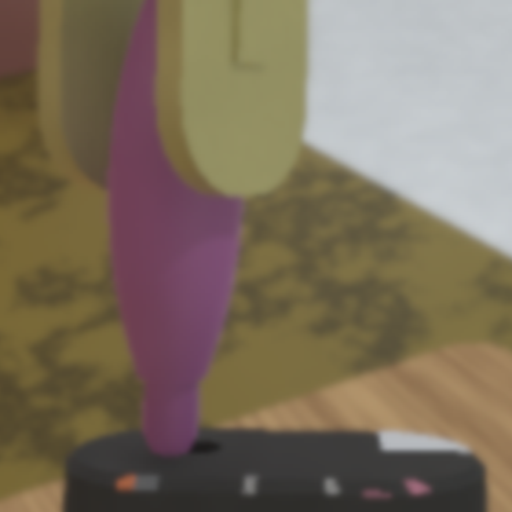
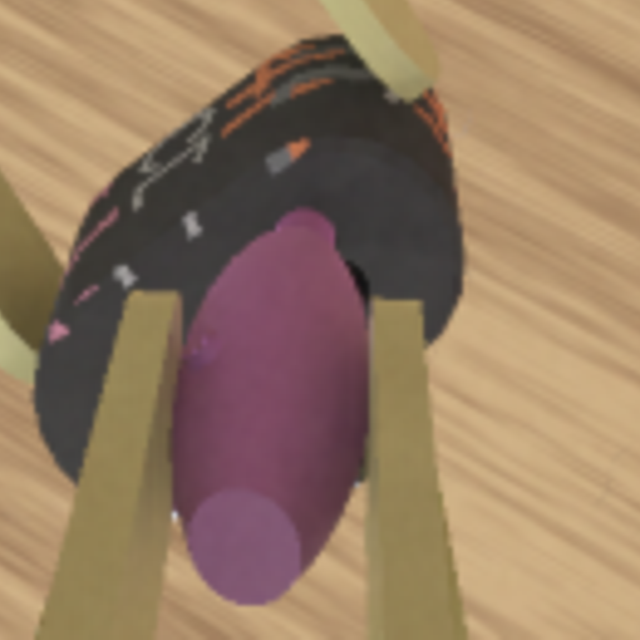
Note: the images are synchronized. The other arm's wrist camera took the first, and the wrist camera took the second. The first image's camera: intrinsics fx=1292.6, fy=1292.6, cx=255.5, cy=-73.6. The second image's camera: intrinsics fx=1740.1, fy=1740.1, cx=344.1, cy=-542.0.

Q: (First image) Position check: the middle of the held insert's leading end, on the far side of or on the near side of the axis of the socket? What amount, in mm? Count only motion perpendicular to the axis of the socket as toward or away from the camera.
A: Near side, 3.9 mm

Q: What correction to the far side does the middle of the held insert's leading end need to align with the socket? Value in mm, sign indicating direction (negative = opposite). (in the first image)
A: +3.9

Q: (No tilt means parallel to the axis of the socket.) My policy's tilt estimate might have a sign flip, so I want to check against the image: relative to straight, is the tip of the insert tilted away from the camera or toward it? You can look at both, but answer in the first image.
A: The tip is tilted away from the camera.

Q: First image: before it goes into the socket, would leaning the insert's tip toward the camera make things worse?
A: no
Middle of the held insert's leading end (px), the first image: (170, 448)
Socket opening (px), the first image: (192, 446)
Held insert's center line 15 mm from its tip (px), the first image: (175, 210)
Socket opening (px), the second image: (335, 291)
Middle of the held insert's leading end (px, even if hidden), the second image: (306, 232)
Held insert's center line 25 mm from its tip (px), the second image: (256, 488)
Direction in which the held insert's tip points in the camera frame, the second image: [0.06, 0.01, 1.00]
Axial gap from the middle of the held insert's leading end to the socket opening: 0.8 mm
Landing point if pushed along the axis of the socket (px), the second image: (306, 225)
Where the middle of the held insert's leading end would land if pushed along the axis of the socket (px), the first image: (169, 461)
